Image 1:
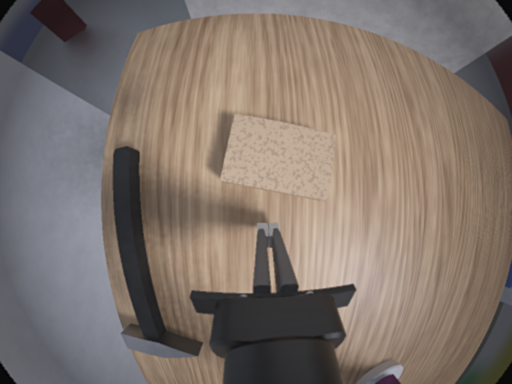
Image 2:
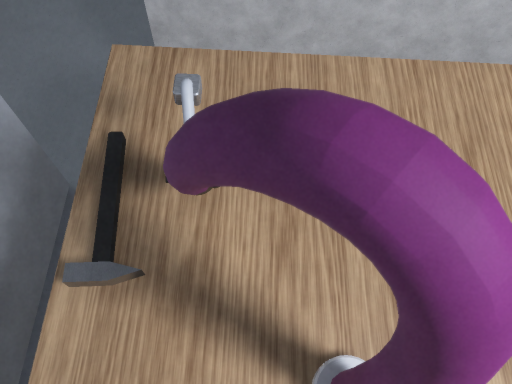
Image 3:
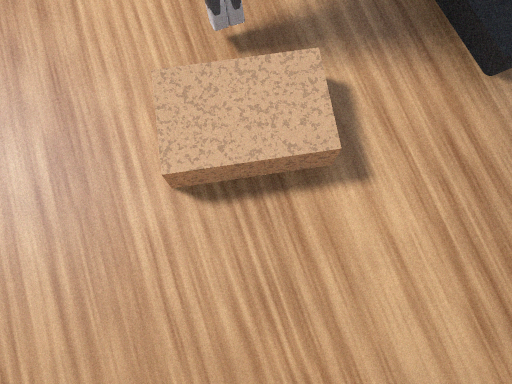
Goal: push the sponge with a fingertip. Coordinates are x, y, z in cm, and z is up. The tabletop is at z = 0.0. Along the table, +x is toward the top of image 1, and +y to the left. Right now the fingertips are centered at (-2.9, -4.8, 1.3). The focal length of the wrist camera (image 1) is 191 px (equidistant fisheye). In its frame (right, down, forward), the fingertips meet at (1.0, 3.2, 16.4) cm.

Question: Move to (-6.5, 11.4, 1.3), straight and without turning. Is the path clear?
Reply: No.

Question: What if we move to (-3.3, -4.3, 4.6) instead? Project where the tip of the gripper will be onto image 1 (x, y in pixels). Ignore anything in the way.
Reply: (263, 241)
